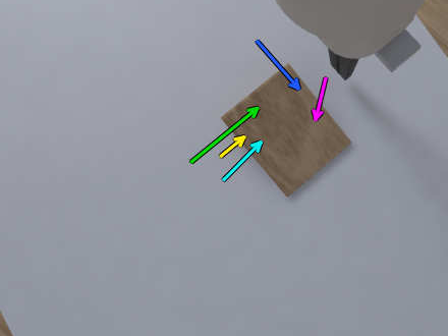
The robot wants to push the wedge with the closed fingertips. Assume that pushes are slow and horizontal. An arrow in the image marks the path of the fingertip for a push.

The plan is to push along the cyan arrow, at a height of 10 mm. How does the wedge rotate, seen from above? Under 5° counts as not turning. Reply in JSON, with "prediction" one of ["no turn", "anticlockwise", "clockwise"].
{"prediction": "no turn"}
